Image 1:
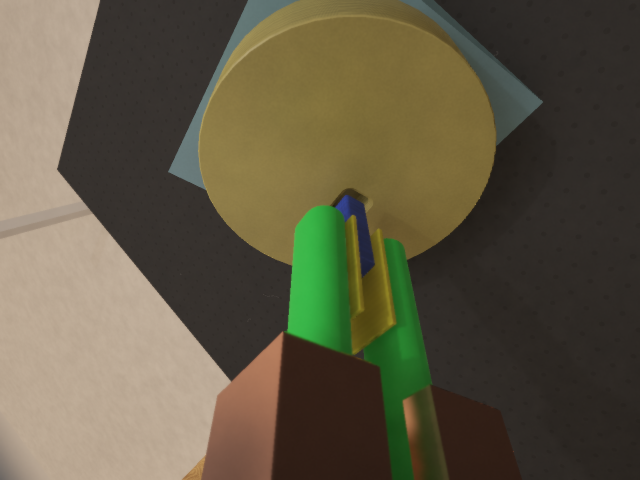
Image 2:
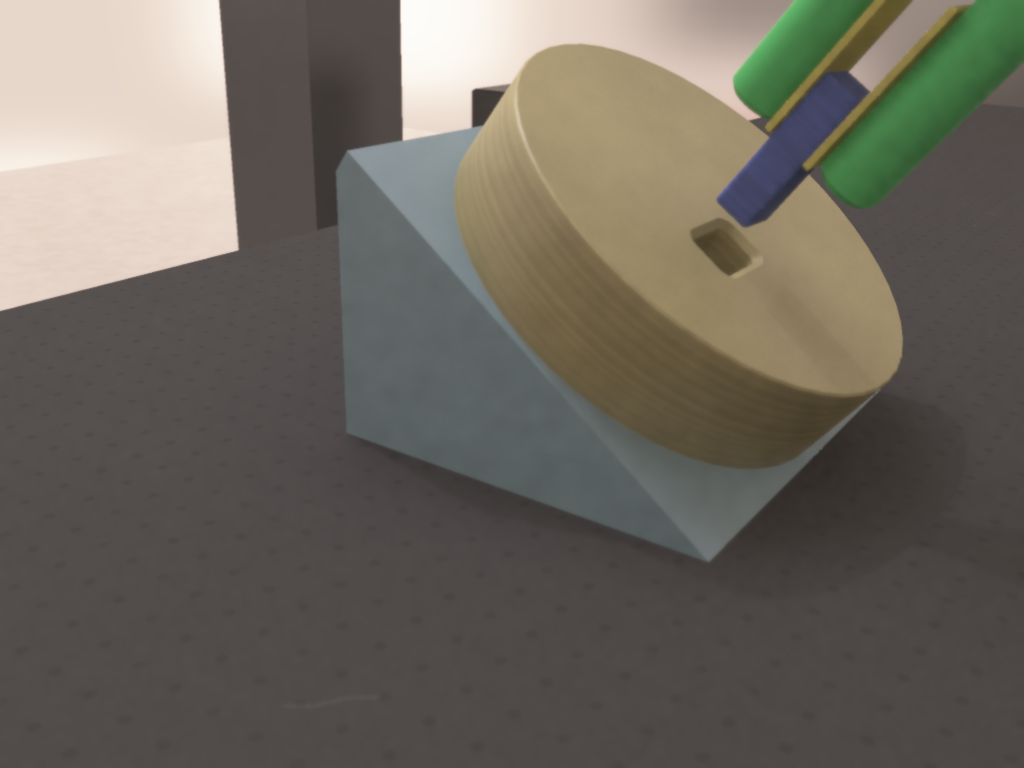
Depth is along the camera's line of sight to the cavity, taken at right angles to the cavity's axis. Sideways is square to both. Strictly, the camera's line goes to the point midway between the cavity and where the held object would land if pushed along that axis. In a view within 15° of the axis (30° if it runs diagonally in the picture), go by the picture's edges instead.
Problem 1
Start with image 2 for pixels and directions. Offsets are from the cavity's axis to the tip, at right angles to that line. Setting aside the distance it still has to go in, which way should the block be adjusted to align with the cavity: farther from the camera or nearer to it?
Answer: Nearer

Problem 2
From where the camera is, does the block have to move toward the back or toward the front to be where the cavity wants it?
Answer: front

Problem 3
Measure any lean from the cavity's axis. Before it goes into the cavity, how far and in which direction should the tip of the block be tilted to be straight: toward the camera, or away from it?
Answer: 4.3° away from the camera

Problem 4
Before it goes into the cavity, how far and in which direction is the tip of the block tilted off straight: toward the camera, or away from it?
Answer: 4.3° toward the camera

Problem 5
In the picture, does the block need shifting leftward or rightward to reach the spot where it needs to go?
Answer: It needs shifting rightward.

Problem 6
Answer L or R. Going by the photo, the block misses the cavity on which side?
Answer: L

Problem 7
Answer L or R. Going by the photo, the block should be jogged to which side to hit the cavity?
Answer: R
